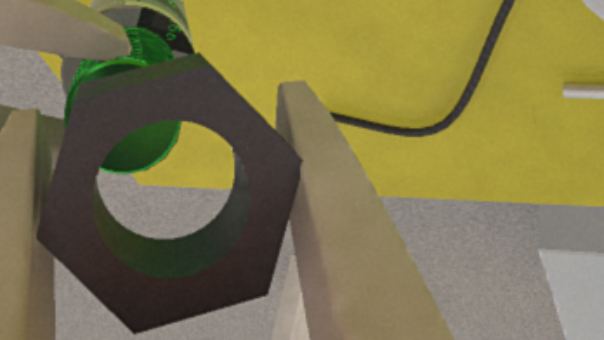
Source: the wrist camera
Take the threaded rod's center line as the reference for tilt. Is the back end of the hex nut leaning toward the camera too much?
Yes

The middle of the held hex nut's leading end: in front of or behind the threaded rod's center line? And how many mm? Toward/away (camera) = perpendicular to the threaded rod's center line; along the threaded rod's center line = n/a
4.7 mm behind

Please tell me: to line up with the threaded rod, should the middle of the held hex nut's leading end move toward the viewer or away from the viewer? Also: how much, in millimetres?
4.7 mm toward

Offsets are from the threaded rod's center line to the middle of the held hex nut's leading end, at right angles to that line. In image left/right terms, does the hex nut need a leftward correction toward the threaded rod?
Yes

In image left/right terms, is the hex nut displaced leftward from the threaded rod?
No

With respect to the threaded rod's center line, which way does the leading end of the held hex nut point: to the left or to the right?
Left

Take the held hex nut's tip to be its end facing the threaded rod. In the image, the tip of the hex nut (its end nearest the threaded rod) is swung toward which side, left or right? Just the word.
left

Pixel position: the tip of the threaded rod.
(122, 117)

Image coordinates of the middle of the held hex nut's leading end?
(166, 169)

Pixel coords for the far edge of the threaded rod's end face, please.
(119, 172)

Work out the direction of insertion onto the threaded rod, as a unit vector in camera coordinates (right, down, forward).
[-0.06, -0.07, 1.00]

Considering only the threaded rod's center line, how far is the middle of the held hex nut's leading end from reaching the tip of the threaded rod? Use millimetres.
Can't tell exactly when looking along the axis: roughly 5 to 21 mm. A look from the side would help.

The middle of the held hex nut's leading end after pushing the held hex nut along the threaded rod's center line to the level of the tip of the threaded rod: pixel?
(165, 147)

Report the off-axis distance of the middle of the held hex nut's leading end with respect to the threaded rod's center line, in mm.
8.6
